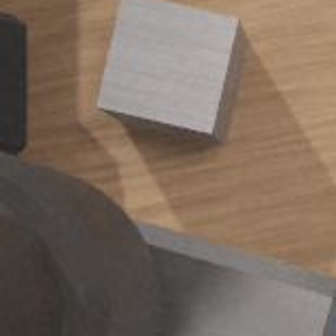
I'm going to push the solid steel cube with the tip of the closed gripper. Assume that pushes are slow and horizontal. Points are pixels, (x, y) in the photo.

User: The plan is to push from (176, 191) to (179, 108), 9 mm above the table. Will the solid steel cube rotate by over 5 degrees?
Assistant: No
